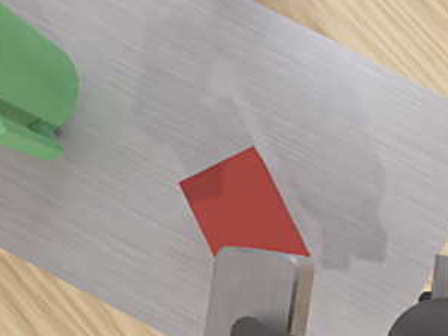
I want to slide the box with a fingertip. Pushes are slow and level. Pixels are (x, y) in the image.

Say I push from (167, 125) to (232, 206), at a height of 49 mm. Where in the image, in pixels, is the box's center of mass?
(249, 221)

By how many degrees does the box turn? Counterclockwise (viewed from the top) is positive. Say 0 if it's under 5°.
0
